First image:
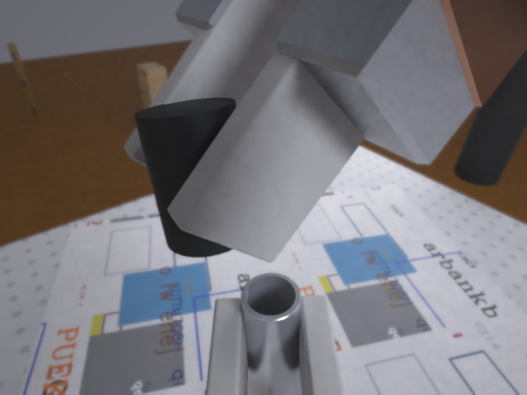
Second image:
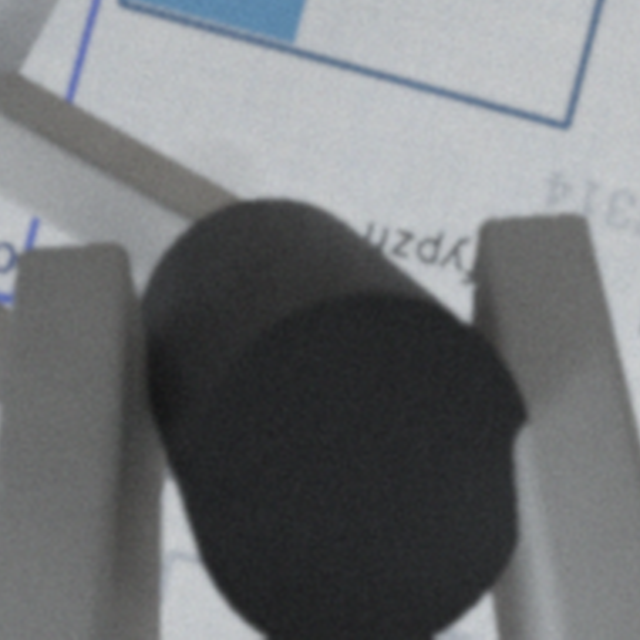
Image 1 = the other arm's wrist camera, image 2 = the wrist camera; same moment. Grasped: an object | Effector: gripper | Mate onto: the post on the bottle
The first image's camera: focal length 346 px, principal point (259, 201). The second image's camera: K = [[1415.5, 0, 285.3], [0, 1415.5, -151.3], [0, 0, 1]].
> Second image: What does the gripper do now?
Swing the object's back end 11.6 deg left and 2.1 deg toward the top of the picture, pivoting on its leading end. Move the object 8.9 mm left and 7.8 mm toward the bottom of the picture. Then guide it straight on.
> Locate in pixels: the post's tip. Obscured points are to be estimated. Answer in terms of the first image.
(270, 294)
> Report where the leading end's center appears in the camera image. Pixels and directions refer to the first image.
(210, 234)
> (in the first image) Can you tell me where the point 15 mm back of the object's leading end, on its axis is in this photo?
(195, 159)
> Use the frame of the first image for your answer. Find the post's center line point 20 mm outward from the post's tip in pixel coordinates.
(267, 217)
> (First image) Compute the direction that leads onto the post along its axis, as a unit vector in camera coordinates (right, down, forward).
[0.04, 0.81, 0.59]
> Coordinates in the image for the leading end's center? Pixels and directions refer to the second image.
(266, 329)
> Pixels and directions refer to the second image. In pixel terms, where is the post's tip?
(143, 397)
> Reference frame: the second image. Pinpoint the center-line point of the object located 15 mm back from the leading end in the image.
(320, 410)
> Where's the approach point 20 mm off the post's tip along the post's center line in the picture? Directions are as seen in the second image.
(107, 501)
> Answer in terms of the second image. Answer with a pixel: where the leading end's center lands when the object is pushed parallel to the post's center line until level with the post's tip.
(268, 284)
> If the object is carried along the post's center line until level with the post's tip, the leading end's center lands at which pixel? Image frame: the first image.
(218, 280)
